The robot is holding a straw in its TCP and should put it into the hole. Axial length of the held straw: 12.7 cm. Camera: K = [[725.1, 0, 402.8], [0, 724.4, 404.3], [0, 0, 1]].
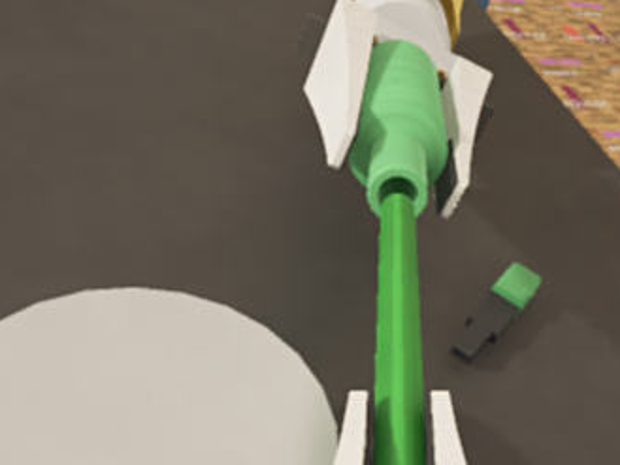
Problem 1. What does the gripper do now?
It's lined up and straight, so push it straight in.
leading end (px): (397, 209)
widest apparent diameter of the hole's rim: 42 px
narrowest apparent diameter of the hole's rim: 39 px
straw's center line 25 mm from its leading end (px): (398, 248)
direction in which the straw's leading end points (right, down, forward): [-0.01, -0.66, 0.75]
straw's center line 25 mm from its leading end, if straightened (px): (398, 248)
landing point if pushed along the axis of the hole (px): (397, 195)
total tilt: 0°
